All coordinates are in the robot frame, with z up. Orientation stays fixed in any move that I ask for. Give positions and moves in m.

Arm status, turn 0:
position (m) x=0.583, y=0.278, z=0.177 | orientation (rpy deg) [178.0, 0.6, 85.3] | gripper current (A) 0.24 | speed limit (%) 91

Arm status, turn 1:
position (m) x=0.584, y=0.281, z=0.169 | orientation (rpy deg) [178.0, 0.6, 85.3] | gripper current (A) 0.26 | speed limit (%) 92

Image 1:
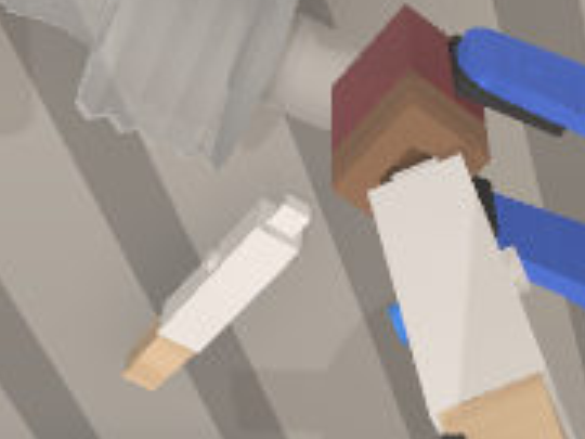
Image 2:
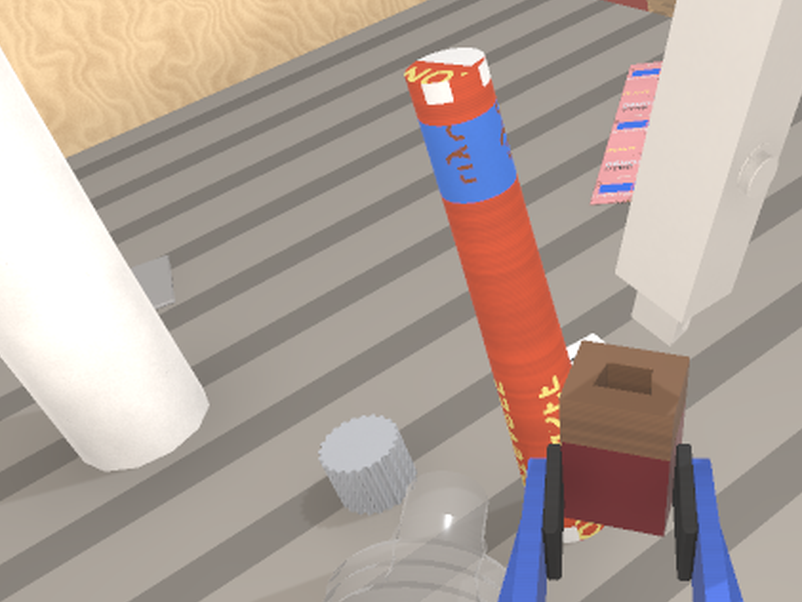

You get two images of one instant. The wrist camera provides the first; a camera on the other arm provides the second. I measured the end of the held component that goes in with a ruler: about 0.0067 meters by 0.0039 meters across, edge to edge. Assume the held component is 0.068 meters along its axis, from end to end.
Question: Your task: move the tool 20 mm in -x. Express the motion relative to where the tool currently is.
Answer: x=-0.020, y=0.000, z=0.000
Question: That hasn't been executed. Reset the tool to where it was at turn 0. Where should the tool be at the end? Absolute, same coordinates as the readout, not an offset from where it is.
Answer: x=0.583, y=0.278, z=0.177
